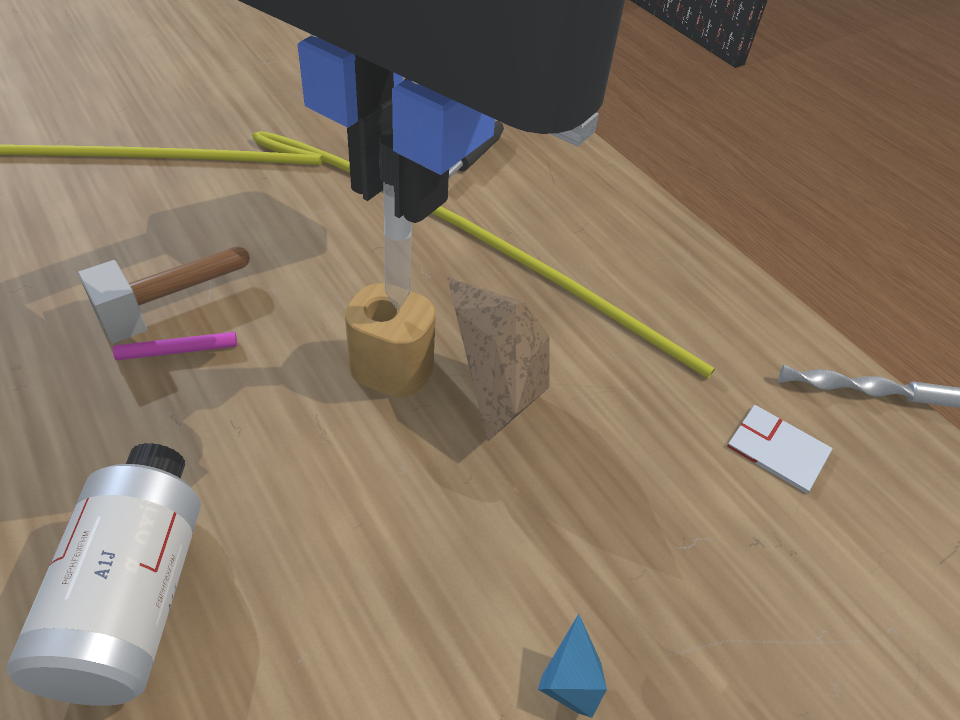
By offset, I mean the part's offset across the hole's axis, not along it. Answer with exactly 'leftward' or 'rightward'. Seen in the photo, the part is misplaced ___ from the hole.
rightward
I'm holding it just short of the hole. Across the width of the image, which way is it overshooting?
To the right.
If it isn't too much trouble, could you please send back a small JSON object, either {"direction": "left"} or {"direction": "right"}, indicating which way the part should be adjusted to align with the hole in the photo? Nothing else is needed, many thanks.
{"direction": "left"}
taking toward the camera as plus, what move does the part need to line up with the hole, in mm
-2 mm
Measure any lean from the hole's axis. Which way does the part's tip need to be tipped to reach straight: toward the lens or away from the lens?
Away from the lens, by 2°.
